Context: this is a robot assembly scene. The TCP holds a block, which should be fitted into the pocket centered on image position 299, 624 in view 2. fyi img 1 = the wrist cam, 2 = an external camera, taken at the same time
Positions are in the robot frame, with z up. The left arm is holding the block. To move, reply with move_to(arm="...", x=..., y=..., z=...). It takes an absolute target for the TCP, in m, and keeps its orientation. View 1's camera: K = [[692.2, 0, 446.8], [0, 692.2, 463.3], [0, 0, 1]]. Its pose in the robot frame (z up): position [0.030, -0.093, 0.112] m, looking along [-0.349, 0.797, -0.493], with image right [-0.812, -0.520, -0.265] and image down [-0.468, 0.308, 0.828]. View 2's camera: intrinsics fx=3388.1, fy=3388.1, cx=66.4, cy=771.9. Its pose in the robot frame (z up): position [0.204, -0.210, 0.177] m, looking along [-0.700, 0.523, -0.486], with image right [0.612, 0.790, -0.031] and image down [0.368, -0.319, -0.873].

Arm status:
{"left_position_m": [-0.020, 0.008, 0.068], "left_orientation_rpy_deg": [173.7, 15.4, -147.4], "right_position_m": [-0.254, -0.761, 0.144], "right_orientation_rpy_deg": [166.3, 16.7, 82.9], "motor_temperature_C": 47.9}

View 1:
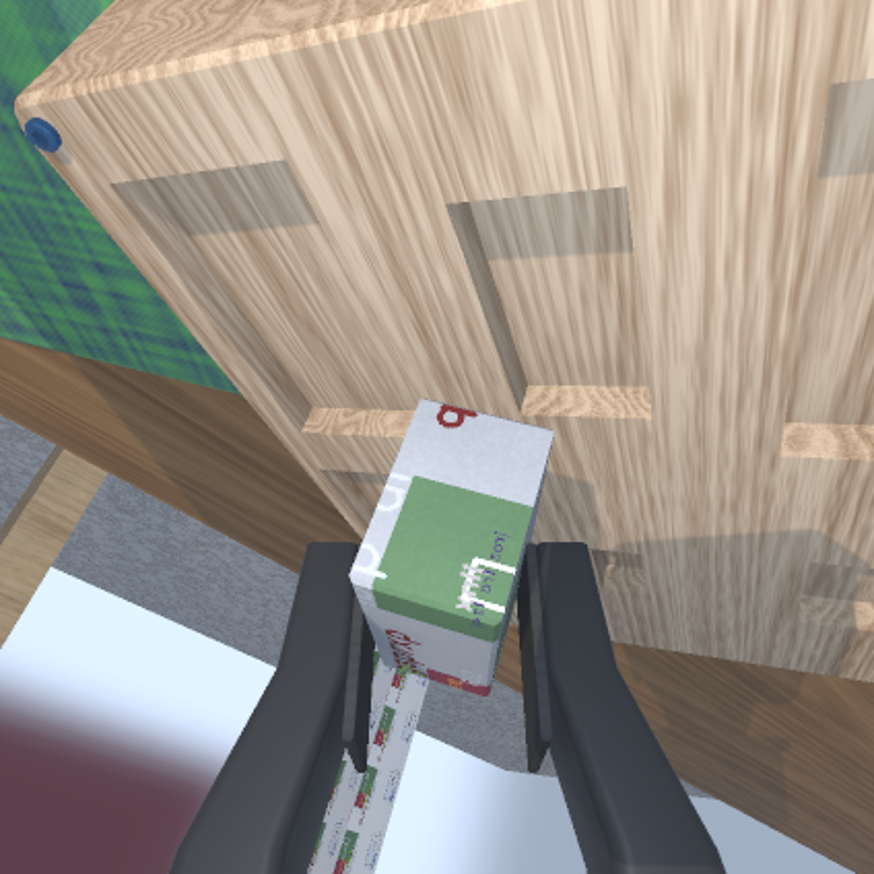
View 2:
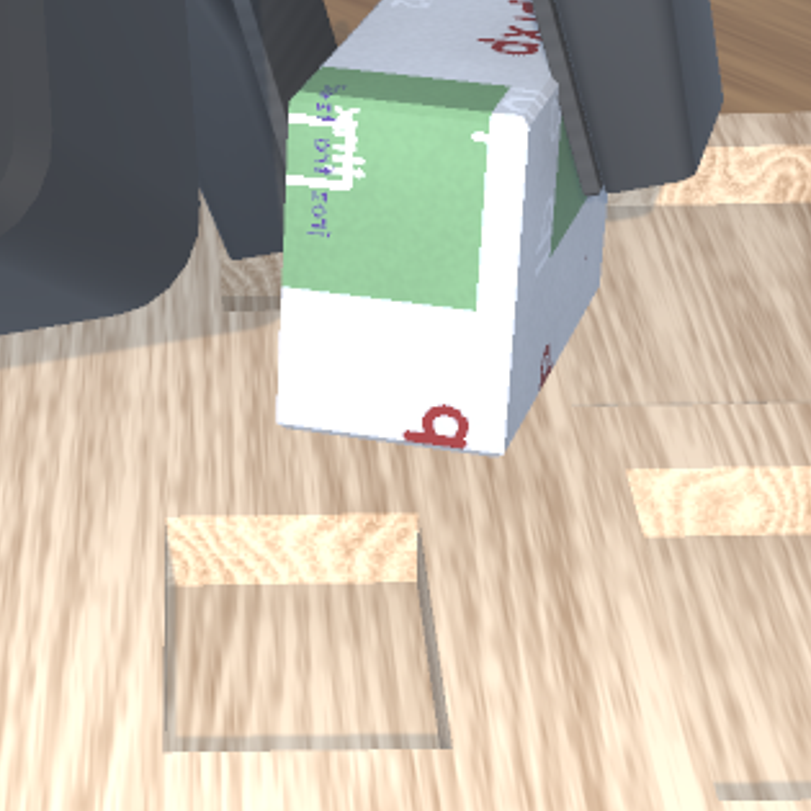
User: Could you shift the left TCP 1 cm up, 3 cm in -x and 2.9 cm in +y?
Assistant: move_to(arm="left", x=-0.050, y=0.037, z=0.078)
